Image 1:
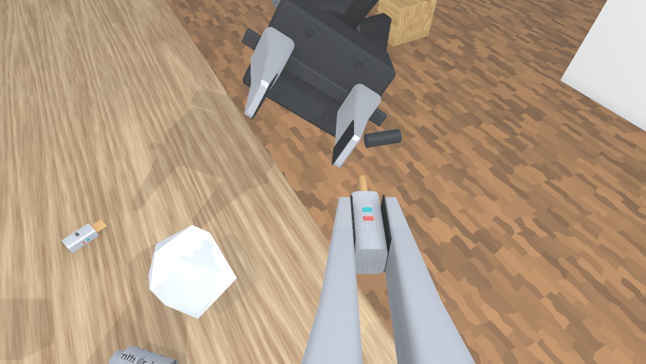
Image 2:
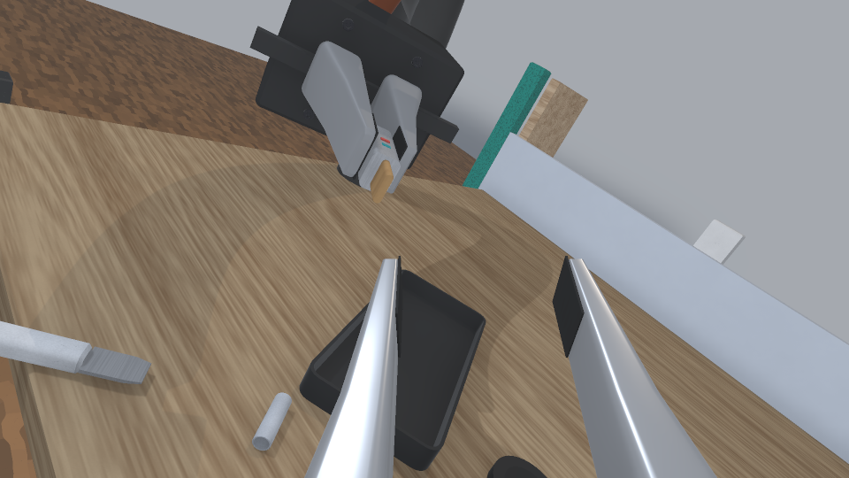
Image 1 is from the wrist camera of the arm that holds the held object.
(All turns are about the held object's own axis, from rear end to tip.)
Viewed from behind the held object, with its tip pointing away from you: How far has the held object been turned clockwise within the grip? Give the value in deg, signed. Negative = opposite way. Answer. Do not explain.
0.0
